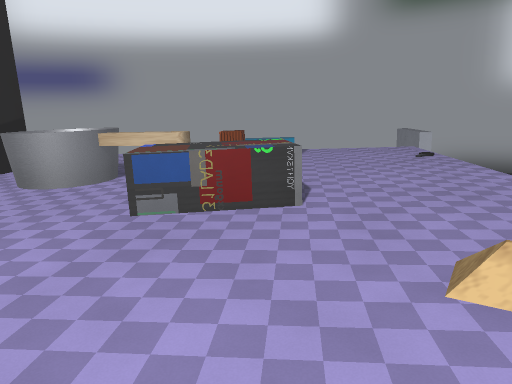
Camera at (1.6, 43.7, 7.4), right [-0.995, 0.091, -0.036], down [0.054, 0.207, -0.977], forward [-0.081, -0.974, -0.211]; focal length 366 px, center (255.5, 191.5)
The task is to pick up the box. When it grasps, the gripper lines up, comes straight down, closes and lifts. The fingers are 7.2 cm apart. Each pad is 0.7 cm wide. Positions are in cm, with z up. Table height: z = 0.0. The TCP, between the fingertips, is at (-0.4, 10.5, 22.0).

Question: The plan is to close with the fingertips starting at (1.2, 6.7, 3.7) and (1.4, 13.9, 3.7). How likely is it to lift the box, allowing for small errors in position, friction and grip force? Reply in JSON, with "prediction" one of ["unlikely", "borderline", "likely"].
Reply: {"prediction": "unlikely"}
